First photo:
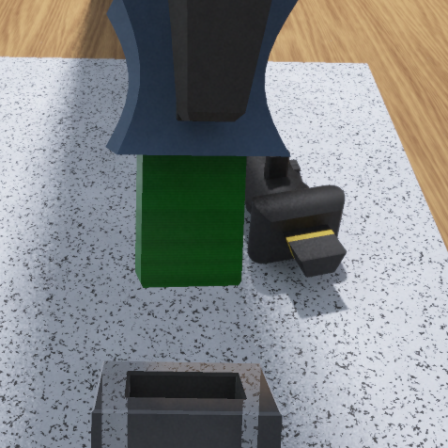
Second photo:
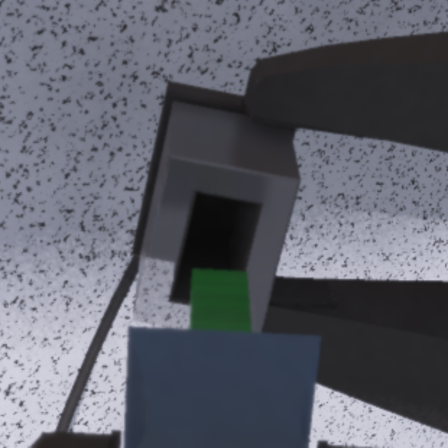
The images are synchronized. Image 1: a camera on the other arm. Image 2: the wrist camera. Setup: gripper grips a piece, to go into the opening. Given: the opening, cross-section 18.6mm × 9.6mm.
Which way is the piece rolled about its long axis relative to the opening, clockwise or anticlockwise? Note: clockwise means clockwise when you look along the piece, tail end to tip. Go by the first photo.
anticlockwise
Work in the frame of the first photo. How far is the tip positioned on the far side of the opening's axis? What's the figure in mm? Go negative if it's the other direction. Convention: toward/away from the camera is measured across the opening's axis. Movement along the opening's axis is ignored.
0
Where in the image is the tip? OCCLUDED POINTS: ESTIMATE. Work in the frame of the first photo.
(187, 281)
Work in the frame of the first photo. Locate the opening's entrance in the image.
(184, 384)
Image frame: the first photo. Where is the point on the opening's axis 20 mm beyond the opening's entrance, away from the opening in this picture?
(187, 267)
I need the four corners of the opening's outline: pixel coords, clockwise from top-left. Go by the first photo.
(130, 372), (235, 373), (243, 397), (127, 395)
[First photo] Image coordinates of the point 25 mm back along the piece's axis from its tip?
(191, 126)
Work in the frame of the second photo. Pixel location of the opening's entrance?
(214, 253)
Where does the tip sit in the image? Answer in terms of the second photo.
(216, 320)
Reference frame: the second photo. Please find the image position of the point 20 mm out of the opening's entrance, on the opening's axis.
(215, 329)
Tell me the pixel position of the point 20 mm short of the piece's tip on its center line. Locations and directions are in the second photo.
(217, 419)
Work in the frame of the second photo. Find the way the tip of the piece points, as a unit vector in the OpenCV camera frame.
[0.00, -0.30, 0.96]
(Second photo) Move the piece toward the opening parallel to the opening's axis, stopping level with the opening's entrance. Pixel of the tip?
(215, 253)
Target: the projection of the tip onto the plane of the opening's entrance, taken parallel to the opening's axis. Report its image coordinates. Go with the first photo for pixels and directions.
(184, 384)
